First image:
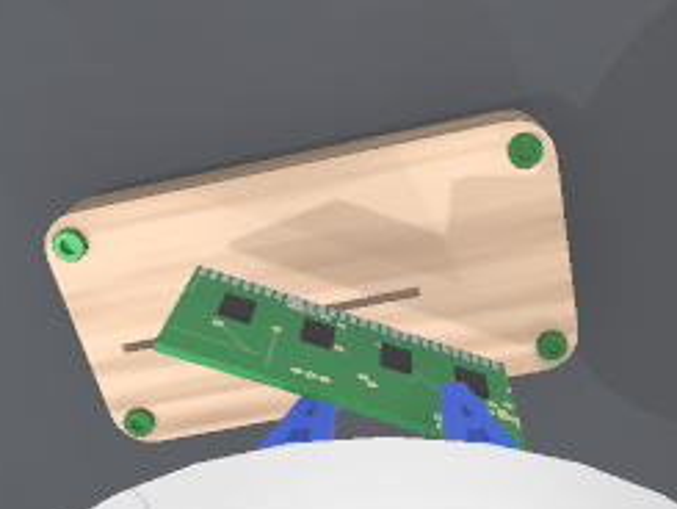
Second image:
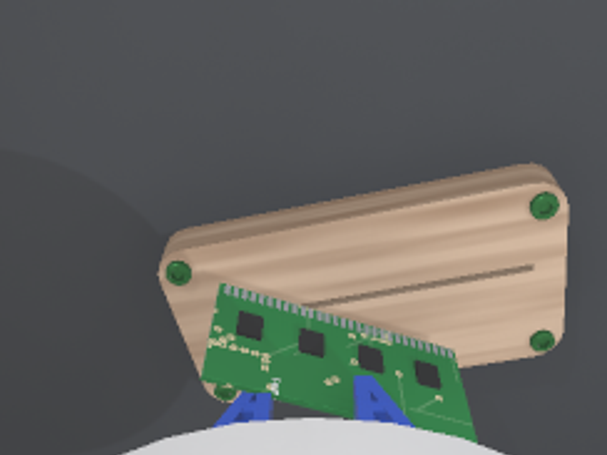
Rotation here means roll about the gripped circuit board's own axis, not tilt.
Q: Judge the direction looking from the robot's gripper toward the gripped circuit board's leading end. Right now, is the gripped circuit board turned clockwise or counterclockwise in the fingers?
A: Clockwise
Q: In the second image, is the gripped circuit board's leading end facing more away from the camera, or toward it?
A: Away
